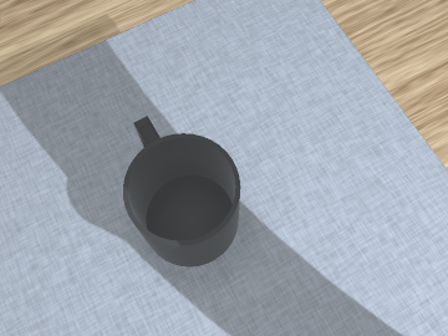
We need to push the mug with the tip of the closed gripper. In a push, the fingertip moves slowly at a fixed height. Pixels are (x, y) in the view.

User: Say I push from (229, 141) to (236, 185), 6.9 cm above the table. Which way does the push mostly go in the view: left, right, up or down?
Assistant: down

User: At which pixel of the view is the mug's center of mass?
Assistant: (183, 200)

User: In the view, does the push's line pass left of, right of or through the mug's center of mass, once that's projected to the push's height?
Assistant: Right of it

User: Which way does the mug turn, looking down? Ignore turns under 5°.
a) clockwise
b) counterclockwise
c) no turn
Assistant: a
